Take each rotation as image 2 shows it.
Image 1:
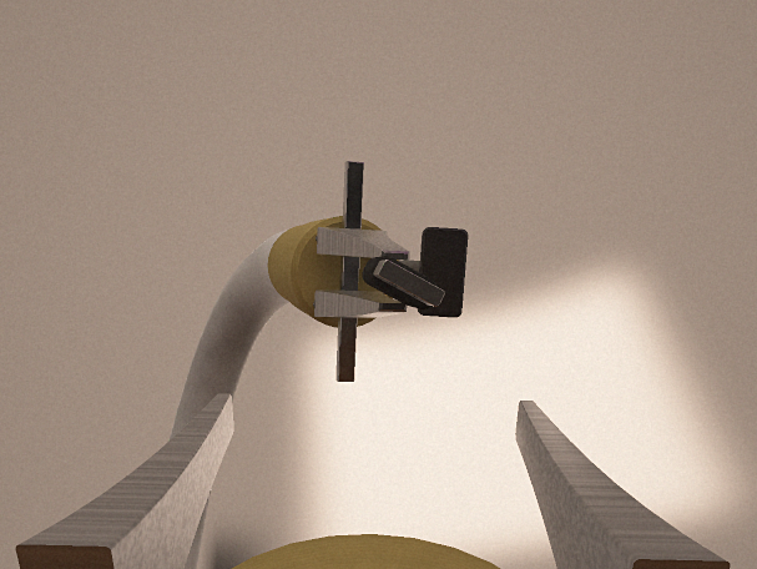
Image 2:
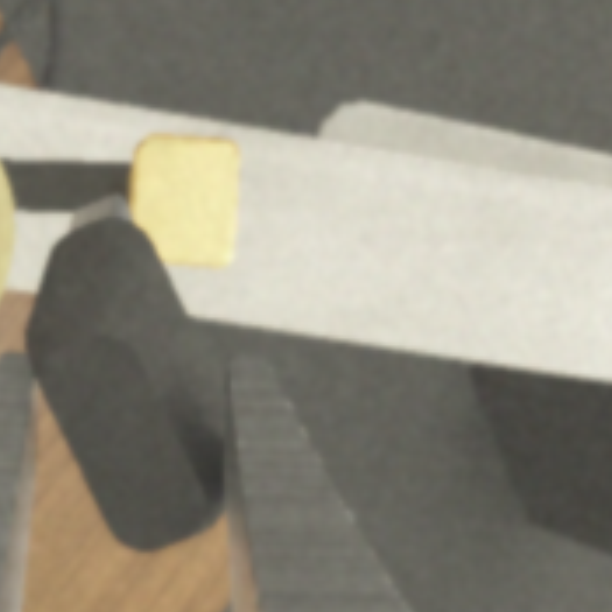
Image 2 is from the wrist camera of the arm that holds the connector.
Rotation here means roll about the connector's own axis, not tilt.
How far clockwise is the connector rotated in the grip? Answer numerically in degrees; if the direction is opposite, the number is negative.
-26

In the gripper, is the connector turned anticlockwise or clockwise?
Anticlockwise

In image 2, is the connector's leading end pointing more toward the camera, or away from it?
Away
